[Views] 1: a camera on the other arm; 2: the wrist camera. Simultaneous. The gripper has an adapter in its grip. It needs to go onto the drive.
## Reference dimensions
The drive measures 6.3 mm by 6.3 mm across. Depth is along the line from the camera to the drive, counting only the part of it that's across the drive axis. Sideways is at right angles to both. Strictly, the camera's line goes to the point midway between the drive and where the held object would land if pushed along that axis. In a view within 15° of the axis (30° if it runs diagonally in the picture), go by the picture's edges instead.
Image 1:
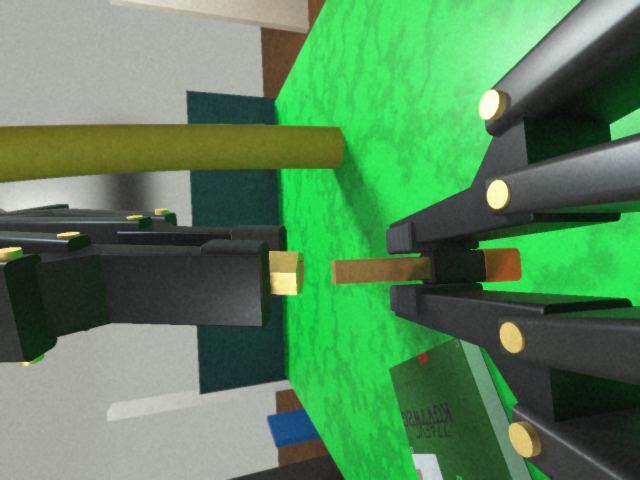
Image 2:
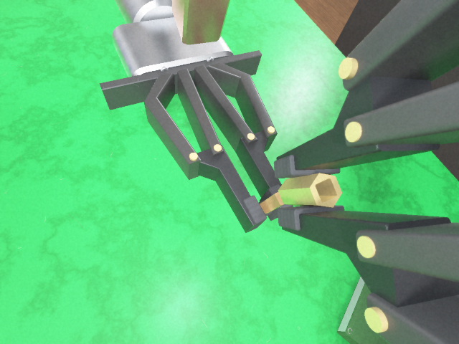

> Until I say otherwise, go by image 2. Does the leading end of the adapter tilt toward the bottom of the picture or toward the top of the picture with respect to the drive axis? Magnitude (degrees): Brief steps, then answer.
Leading end at (291, 192)
20 mm back along its center line: (317, 190)
If it were straight, that would be at (315, 178)
The difference has a component of 12.1 px toward the bottom of the picture
At about 2.79 px/mm, that's 12.1 / 2.79 = 4.3 mm
Its back end leans asin(4.3 / 20) = 12° that way, so its leading end points toward the top of the picture
Answer: 12° up
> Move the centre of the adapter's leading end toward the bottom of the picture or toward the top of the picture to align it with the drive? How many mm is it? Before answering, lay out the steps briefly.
Leading end at (291, 192), drive at (282, 197)
Gap along the axis ≈ 8.8 mm
Pushed straight on, it lands at (282, 197)
Its miss has a component of 0.0 px toward the bottom of the picture
Scale that way ≈ 2.14 px/mm
Offset = 0.0 / 2.14 = 0.0 mm
Answer: 0.0 mm
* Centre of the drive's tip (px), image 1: (333, 272)
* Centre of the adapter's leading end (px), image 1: (301, 273)
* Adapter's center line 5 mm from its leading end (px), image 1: (282, 272)
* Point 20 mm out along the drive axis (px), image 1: (258, 275)
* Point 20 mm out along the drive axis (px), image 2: (303, 184)
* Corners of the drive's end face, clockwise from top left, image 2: (274, 193), (285, 188), (291, 200), (280, 205)
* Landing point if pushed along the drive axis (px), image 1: (333, 271)
